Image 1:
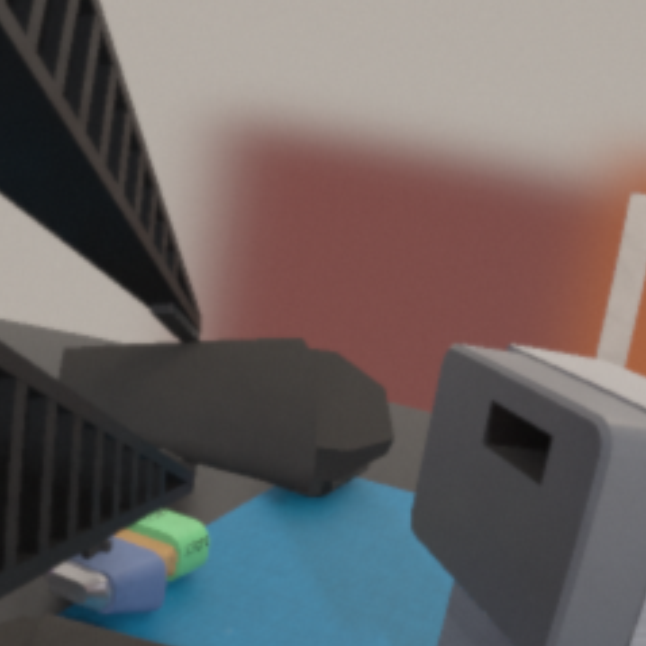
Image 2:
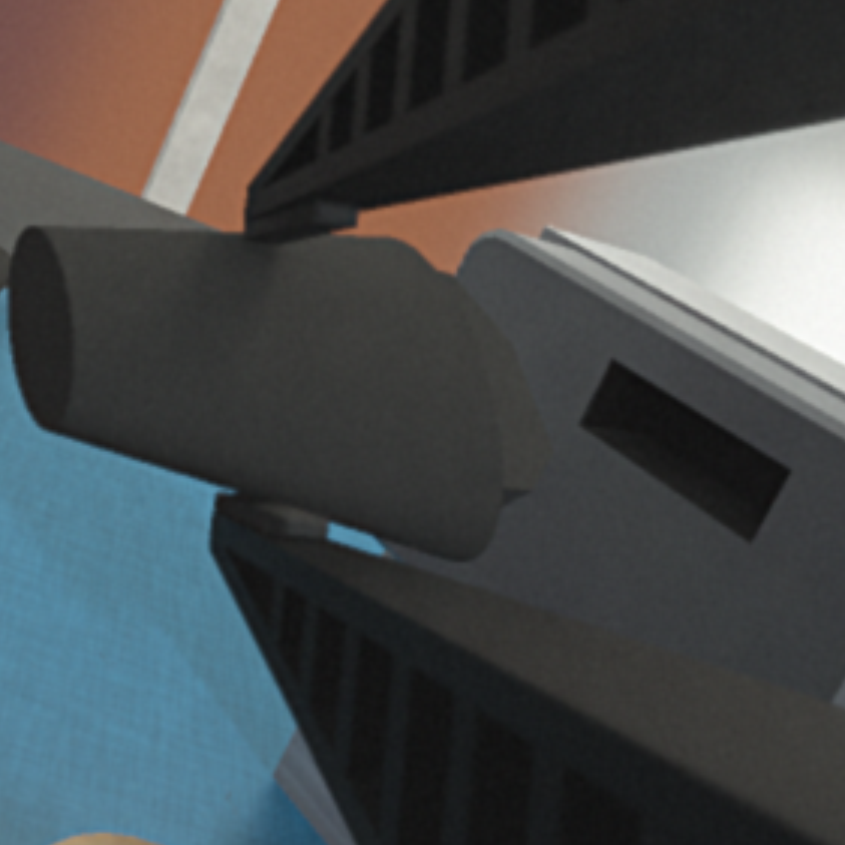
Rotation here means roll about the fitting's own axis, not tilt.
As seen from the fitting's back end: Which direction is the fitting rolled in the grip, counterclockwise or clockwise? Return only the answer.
Counterclockwise
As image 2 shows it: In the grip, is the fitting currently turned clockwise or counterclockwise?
Counterclockwise
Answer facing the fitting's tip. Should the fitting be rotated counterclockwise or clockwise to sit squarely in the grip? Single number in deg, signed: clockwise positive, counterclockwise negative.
-31.3
